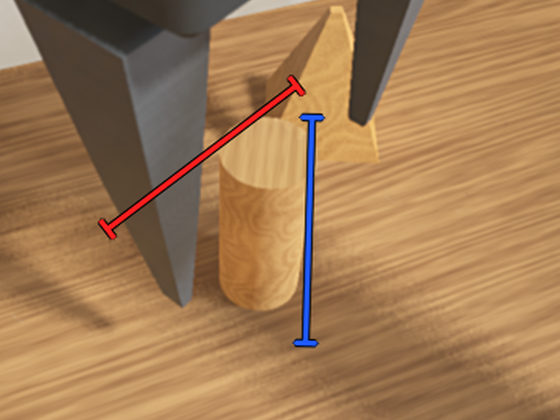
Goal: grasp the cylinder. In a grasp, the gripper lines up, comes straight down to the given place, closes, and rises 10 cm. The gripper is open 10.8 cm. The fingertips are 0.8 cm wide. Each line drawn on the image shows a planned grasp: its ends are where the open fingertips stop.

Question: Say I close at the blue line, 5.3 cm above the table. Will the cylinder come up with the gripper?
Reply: No.
